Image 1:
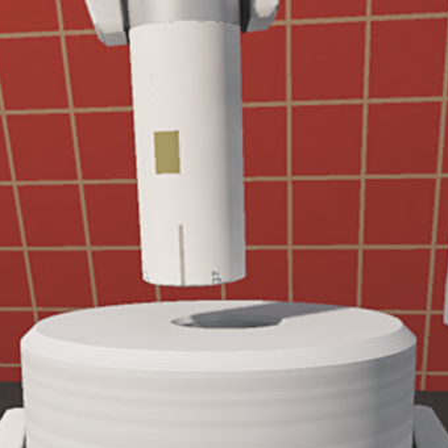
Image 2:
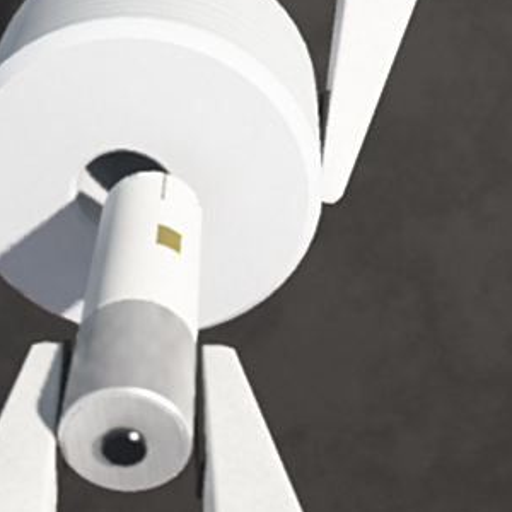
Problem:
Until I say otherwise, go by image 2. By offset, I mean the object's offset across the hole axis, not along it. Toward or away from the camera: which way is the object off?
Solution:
Toward the camera
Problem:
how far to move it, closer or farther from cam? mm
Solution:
farther, 1.8 mm
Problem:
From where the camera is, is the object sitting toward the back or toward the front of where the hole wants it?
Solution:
front
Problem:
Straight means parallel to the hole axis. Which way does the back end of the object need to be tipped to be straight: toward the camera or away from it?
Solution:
The back end needs to be tipped away from the camera.
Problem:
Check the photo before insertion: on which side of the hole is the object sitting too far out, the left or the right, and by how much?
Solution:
The right, 4.6 mm
